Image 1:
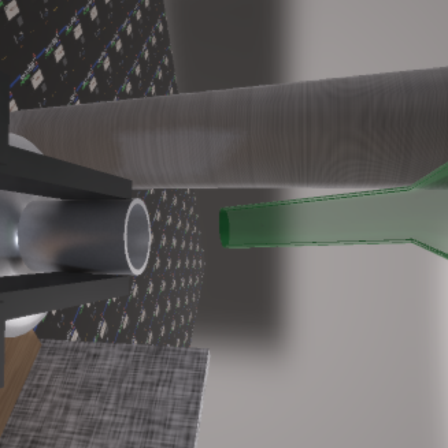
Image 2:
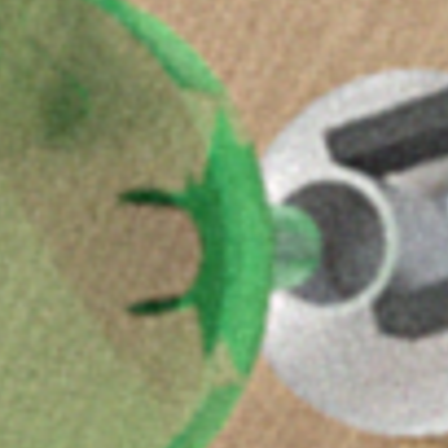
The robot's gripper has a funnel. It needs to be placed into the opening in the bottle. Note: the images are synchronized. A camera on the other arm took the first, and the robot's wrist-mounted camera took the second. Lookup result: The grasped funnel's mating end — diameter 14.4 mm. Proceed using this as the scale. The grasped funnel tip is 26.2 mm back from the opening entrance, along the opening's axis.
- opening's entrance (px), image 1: (138, 236)
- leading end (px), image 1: (223, 228)
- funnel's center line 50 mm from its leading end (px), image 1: (421, 213)
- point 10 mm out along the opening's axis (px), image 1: (170, 236)
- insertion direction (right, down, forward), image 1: [-0.96, -0.02, 0.29]
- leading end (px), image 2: (280, 247)
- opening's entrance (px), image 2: (325, 242)
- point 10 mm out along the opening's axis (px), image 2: (303, 239)
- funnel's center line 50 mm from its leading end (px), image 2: (137, 252)
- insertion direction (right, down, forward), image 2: [0.40, -0.02, 0.92]
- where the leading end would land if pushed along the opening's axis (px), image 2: (342, 254)
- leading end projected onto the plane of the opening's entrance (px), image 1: (136, 228)

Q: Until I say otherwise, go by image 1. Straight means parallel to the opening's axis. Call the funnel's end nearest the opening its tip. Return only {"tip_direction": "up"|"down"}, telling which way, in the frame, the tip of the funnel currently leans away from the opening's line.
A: {"tip_direction": "down"}

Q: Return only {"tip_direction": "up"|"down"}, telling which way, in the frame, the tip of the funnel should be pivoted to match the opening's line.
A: {"tip_direction": "up"}

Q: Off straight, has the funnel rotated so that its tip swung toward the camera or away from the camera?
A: Away from the camera

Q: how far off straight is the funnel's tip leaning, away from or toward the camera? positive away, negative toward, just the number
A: +2°

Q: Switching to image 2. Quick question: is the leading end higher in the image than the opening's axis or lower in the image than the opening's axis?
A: lower

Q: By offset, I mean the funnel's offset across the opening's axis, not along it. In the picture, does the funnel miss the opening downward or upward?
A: It misses downward in the picture.
